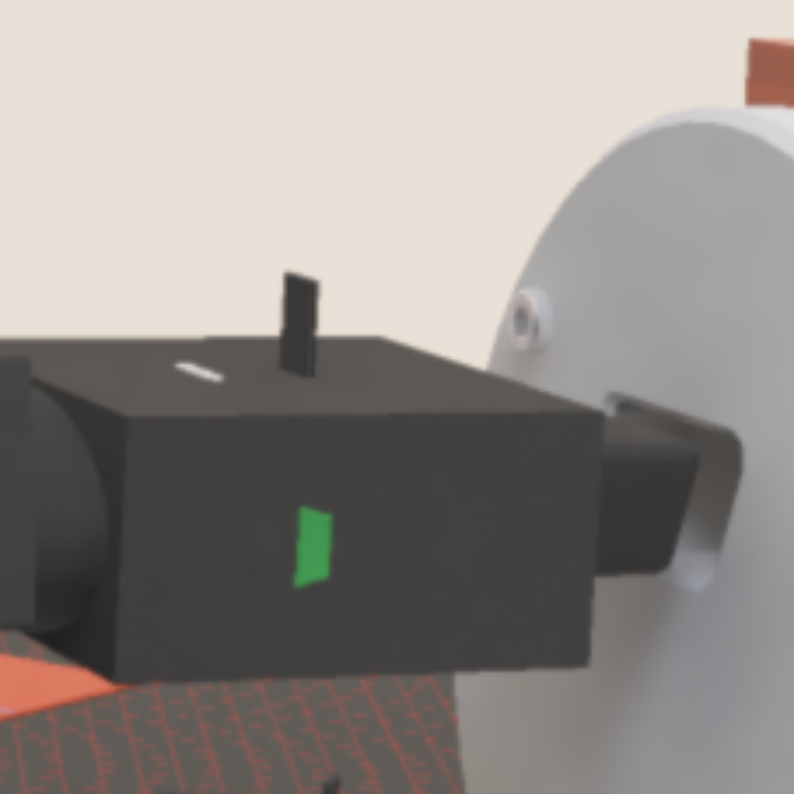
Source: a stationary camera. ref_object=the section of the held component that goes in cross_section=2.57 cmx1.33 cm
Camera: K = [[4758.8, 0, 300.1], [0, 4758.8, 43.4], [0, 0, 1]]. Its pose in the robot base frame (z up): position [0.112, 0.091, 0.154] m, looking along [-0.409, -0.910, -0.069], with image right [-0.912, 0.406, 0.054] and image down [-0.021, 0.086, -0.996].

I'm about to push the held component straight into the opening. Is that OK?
Yes. It's lined up and straight, so slide it straight in.
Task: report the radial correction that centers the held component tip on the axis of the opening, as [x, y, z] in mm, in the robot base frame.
[0.0, 0.1, -0.3]
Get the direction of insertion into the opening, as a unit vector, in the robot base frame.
[-1.00, 0.00, 0.00]
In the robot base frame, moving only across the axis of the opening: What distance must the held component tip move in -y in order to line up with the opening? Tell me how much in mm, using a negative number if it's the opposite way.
-0.1
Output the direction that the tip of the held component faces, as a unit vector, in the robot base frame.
[-1.00, 0.00, 0.00]
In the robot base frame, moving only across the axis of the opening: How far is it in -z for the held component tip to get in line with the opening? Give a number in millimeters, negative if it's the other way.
+0.3
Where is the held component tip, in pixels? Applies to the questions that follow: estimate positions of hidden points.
(633, 491)
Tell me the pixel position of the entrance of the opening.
(666, 493)
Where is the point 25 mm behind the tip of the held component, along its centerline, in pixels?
(392, 496)
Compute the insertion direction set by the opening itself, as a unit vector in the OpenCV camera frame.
[0.91, 0.02, 0.41]
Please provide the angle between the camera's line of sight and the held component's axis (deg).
61.9°
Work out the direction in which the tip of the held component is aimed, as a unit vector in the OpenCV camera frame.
[0.91, 0.02, 0.41]
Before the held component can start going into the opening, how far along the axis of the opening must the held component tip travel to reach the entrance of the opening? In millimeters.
3.4 mm
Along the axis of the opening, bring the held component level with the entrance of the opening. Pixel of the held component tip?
(665, 490)
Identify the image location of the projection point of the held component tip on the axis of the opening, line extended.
(634, 494)
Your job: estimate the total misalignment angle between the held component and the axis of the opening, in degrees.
0.0°
